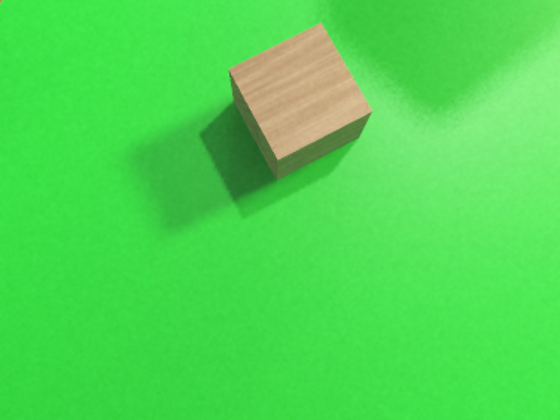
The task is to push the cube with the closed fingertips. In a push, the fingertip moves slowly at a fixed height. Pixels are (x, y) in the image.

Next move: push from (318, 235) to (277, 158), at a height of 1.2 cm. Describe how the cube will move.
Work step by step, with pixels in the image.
In the image, it goes mostly up.
The center of mass is at (297, 105).
The push's line passes left of the center of mass.
Pushing up, left of the center of mass, turns it clockwise.
Answer: It slides, and turns clockwise by about 50° (seen from above).
